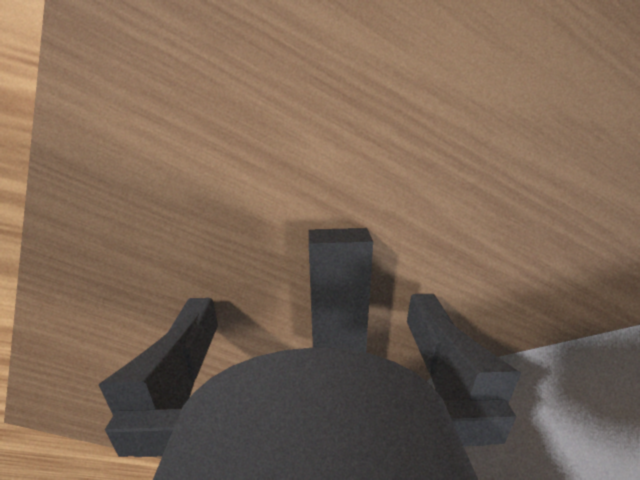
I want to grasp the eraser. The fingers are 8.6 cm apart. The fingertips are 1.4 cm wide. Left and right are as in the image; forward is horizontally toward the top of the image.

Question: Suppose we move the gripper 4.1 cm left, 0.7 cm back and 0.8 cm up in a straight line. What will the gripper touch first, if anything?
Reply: The eraser
